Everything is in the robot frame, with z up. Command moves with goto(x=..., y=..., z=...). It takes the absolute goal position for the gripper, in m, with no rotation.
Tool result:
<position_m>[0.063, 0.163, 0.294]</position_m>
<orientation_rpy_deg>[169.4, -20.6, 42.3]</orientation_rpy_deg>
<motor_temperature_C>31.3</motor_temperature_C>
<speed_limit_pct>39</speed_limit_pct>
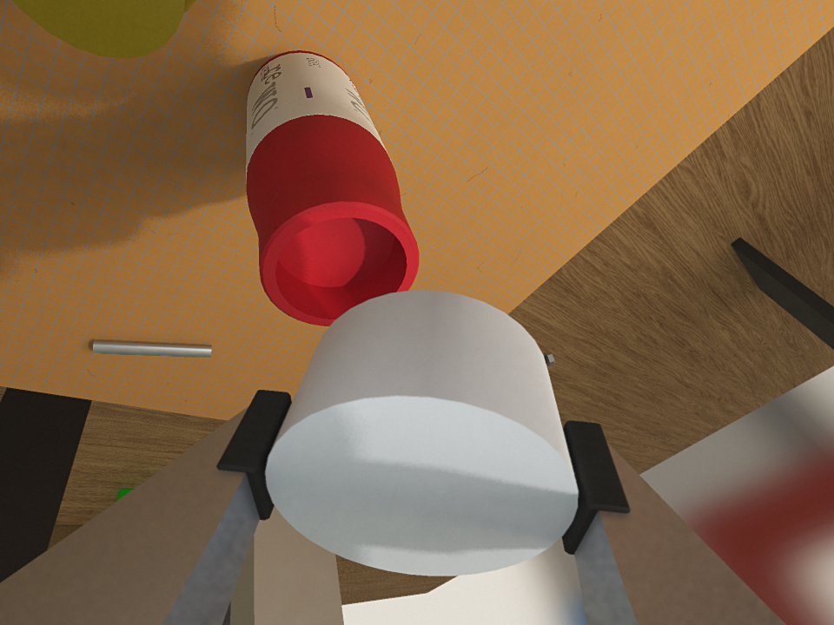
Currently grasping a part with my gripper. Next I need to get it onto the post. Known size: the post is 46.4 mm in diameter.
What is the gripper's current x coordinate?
0.063 m

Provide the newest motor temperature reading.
31.3 C
